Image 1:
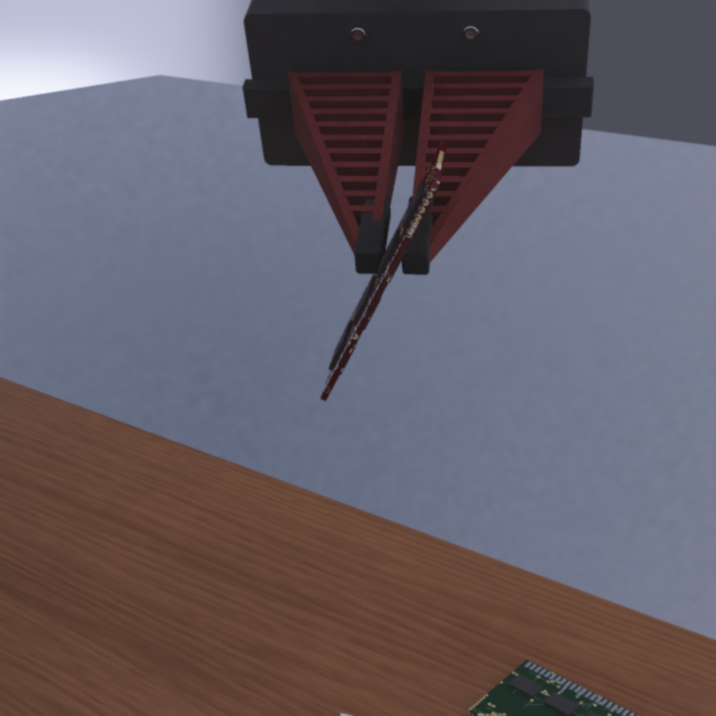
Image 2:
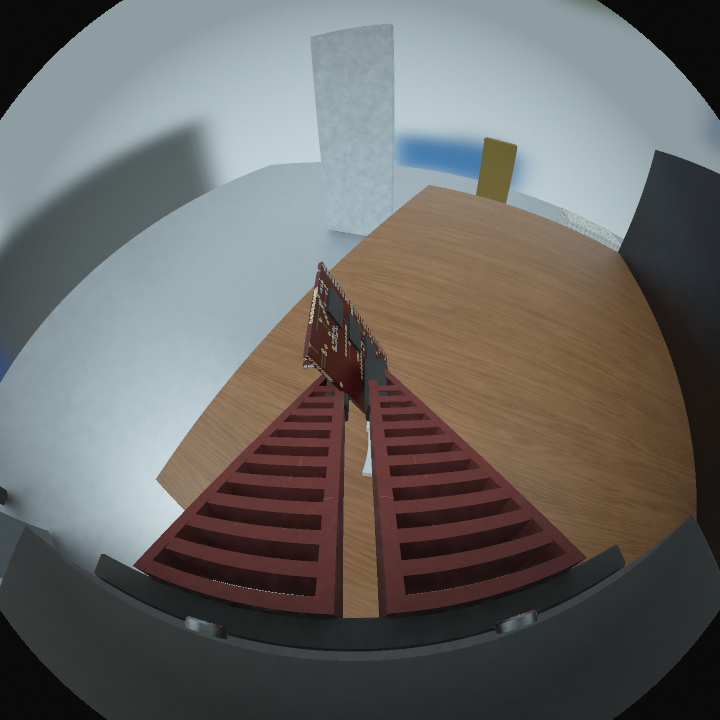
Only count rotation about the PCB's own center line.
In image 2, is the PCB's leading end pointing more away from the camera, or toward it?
Away
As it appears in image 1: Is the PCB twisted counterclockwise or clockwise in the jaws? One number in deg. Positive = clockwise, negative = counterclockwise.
27
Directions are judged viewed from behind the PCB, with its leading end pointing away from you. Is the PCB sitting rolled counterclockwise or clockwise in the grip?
Counterclockwise
